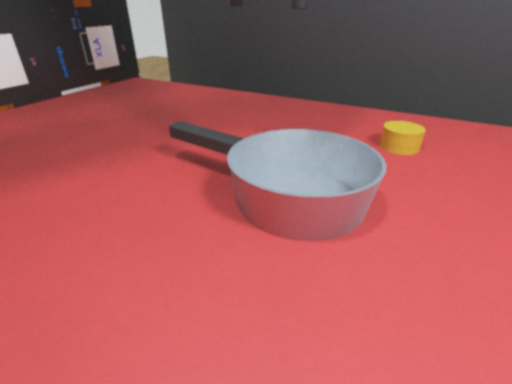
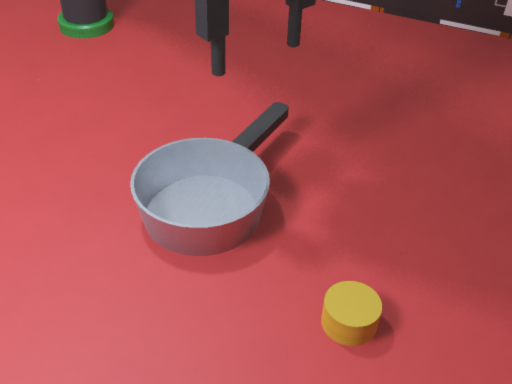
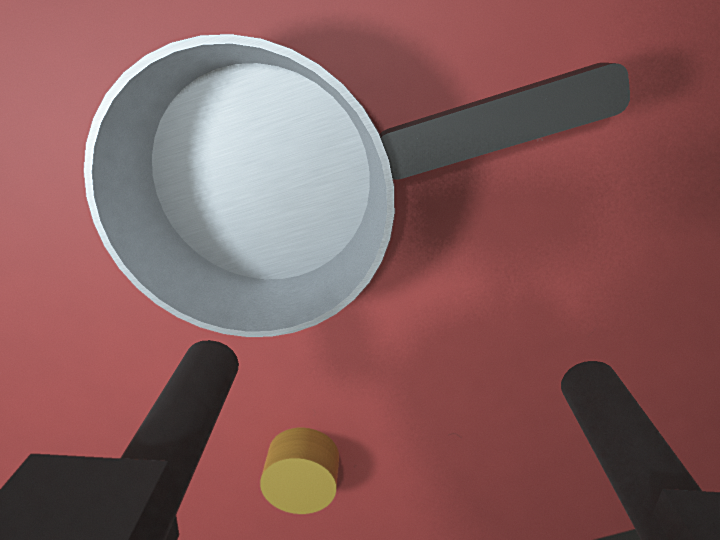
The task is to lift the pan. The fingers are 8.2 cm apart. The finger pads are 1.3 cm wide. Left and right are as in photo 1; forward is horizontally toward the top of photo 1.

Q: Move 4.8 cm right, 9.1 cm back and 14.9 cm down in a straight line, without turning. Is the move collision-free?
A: No
